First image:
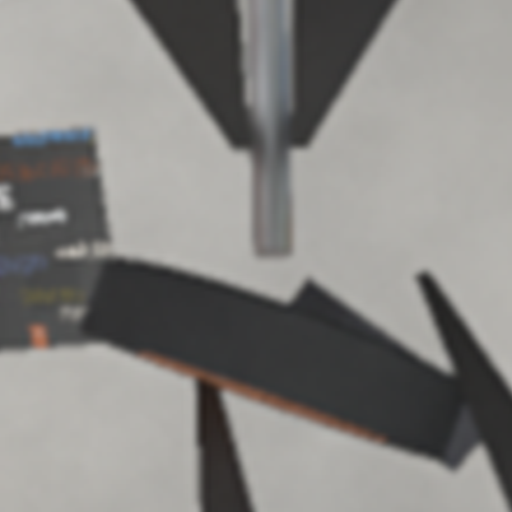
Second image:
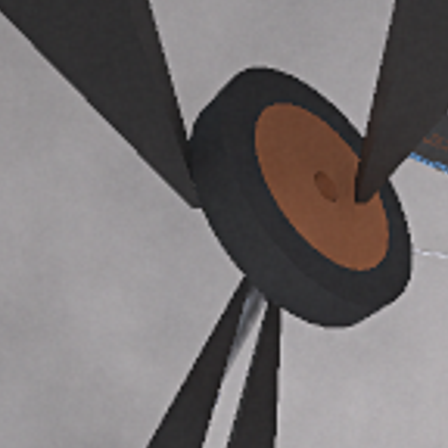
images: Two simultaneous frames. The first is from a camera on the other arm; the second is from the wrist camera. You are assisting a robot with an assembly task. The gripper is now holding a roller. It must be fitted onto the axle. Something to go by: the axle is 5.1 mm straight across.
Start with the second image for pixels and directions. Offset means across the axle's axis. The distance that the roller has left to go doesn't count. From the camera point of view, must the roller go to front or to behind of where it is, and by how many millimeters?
To behind, 2 mm
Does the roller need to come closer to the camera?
No.
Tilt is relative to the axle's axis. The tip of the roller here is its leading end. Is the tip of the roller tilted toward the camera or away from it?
toward
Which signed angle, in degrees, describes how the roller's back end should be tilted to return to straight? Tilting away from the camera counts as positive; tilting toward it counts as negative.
-8°
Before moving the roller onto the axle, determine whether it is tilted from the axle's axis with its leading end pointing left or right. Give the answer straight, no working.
left
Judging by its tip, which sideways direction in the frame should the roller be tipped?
Right
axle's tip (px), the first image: (273, 253)
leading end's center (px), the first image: (287, 326)
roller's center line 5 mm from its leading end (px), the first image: (273, 365)
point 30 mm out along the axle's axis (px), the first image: (280, 497)
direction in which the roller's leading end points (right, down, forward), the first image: [0.33, -0.94, -0.06]
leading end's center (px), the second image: (291, 215)
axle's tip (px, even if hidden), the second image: (283, 244)
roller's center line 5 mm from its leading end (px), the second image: (309, 200)
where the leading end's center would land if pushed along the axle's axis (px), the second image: (274, 248)
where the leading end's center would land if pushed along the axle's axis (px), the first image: (285, 249)
